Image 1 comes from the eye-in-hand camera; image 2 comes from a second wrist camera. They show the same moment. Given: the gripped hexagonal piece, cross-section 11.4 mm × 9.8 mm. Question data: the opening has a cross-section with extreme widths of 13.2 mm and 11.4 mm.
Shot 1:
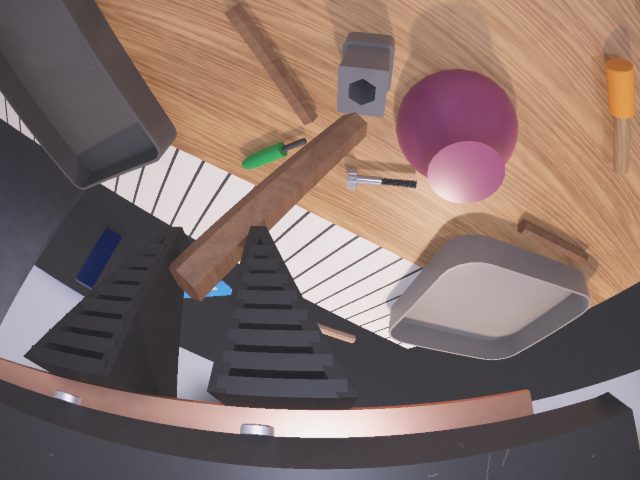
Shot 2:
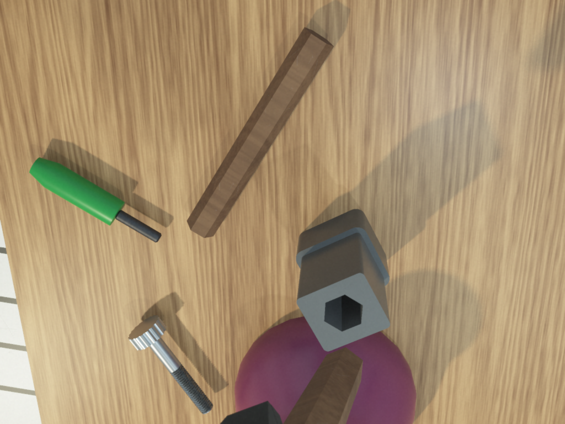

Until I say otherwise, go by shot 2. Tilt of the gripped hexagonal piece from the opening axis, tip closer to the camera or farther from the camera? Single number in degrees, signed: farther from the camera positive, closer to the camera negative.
21
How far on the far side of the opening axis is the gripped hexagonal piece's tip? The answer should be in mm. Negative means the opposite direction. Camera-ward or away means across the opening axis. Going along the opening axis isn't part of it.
0
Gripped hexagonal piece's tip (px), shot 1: (354, 125)
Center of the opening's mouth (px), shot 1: (361, 92)
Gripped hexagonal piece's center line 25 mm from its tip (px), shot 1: (316, 158)
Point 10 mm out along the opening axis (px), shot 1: (359, 102)
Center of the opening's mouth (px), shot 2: (343, 313)
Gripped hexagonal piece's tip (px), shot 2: (343, 368)
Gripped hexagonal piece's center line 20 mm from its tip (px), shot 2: (332, 390)
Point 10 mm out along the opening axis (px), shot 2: (343, 331)
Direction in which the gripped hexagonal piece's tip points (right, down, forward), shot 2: [0.22, -0.03, 0.97]
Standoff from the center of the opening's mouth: 28 mm
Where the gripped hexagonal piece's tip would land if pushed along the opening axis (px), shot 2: (342, 313)
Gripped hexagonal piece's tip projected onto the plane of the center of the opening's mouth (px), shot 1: (361, 92)
